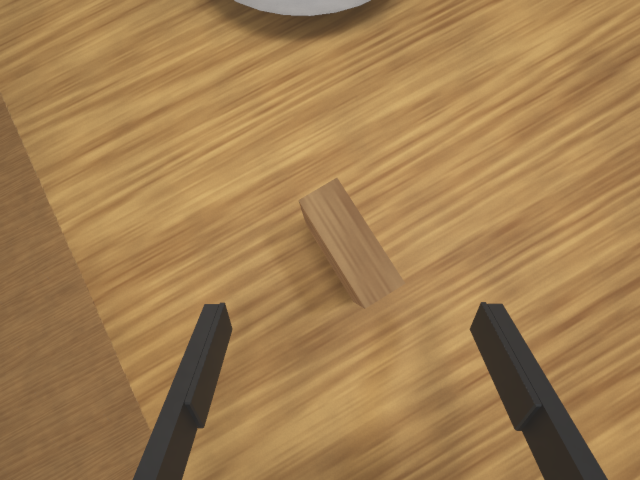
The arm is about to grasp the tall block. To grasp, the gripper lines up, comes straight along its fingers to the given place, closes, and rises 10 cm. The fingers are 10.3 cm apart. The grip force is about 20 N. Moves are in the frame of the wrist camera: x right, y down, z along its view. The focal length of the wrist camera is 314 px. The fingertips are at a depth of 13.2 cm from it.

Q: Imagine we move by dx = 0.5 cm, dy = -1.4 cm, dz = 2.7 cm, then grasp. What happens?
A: It's held firmly, and lifts cleanly.

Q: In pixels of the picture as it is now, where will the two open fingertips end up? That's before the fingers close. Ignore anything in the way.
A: (254, 275) and (457, 275)
